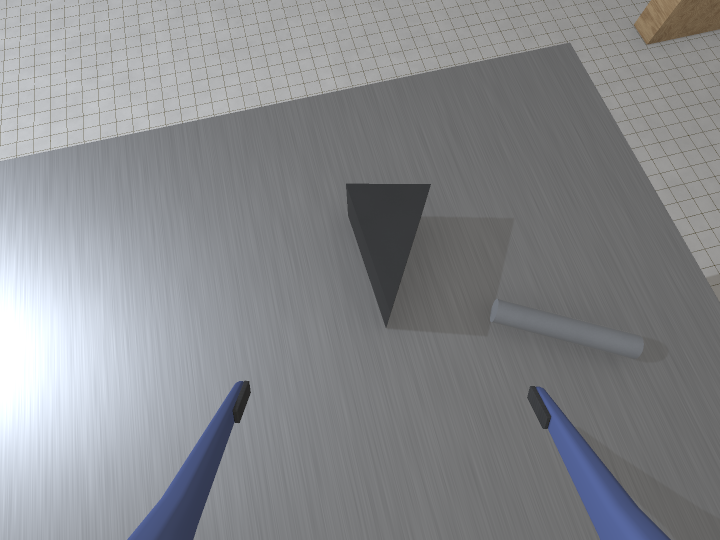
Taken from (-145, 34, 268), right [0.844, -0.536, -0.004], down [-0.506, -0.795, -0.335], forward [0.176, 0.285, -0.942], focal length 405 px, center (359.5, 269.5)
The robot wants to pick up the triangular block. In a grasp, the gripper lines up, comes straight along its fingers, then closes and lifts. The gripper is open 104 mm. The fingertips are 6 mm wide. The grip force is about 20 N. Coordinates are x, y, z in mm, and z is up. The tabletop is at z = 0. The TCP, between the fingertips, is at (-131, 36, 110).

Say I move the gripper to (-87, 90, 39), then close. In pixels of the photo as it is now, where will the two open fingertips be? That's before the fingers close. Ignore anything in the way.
(305, 272) and (479, 275)

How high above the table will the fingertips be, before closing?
39 mm

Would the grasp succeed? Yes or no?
Yes

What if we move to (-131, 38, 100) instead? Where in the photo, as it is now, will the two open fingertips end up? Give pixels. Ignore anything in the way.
(253, 381) and (513, 386)
